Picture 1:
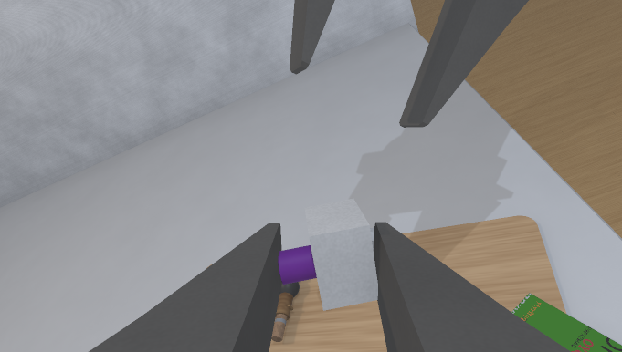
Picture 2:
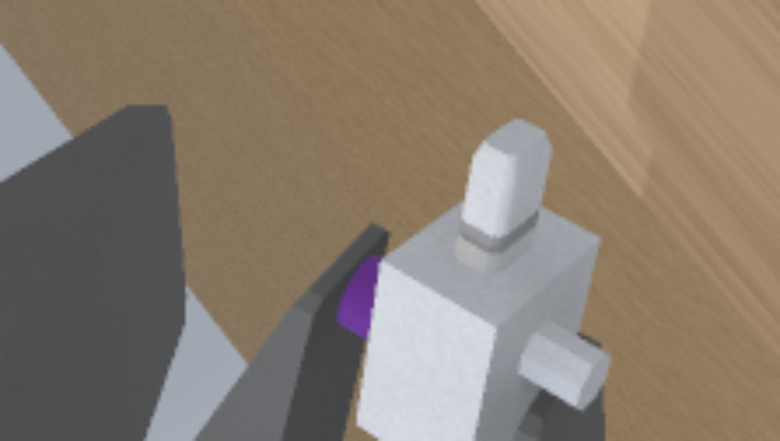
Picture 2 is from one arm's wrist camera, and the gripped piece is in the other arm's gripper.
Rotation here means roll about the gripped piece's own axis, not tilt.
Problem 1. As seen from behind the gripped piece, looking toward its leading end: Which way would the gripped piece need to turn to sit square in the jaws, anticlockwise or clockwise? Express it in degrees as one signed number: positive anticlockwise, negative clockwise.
-9
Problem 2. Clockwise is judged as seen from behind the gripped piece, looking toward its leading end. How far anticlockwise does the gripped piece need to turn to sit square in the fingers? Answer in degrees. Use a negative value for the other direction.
-9
